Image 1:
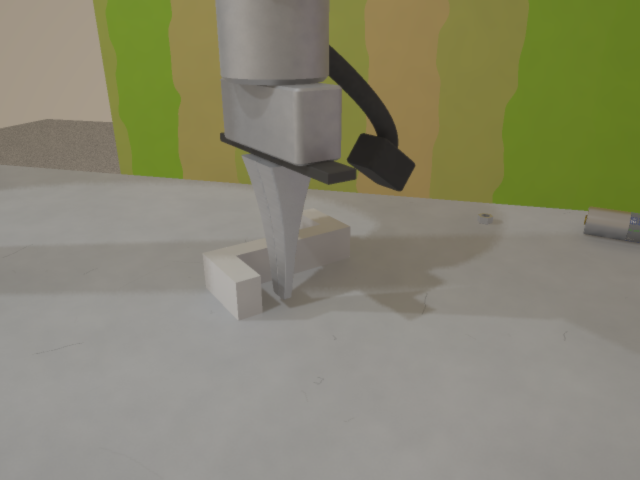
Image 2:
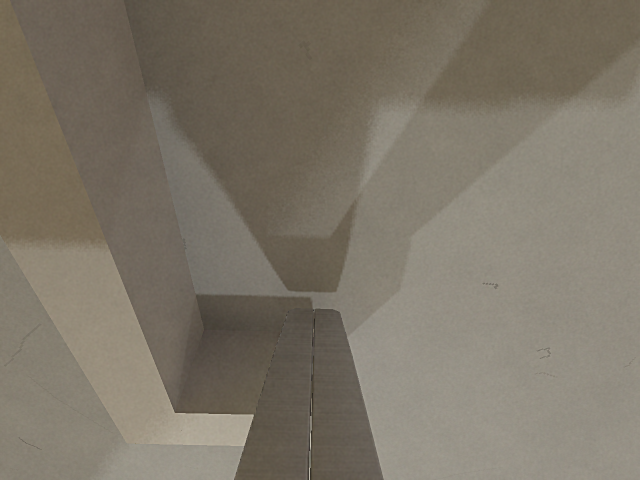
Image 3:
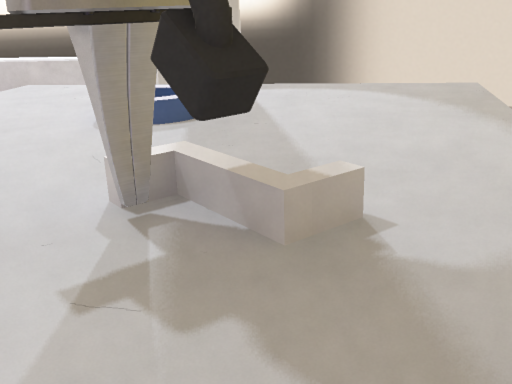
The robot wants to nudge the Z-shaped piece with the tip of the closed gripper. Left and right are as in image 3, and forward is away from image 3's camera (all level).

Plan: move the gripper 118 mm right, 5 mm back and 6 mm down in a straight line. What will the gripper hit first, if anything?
The Z-shaped piece
